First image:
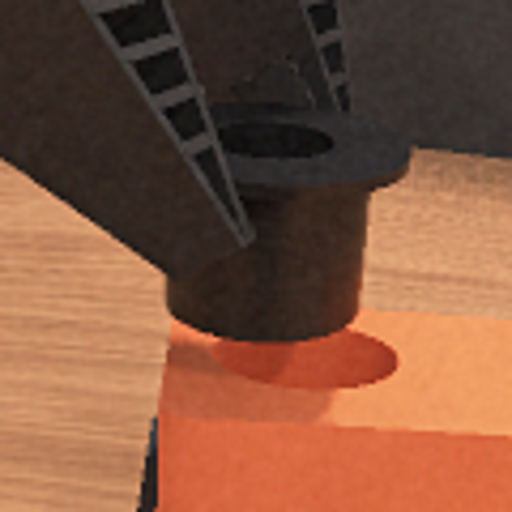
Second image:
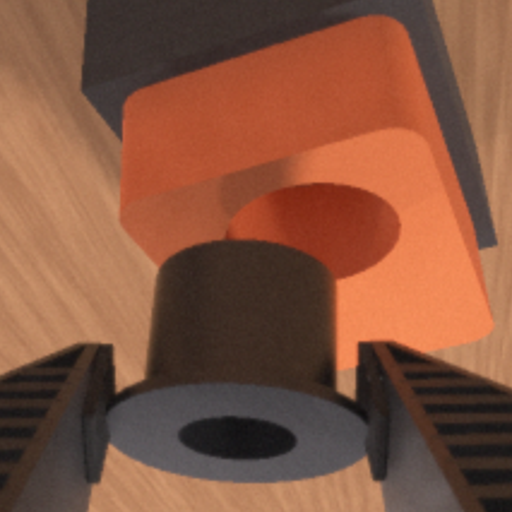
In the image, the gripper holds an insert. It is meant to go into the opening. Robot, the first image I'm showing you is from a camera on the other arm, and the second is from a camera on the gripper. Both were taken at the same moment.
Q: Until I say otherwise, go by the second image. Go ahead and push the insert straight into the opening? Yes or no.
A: No. Tilt the insert's tail end 5° to the right, pivoting on its leading end. Shift the insert 11.4 mm to the right and 4.2 mm away from the viewer. Then slide it straight in.
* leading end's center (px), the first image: [262, 301]
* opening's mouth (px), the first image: [305, 353]
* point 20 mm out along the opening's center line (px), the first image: [314, 233]
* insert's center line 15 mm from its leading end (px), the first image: [267, 207]
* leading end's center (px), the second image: [246, 288]
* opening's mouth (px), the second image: [312, 237]
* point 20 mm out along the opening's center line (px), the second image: [322, 341]
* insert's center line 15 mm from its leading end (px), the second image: [241, 374]
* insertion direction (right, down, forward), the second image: [-0.04, -0.84, 0.54]
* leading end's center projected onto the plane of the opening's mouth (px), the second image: [243, 228]
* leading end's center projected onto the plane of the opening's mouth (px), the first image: [257, 374]
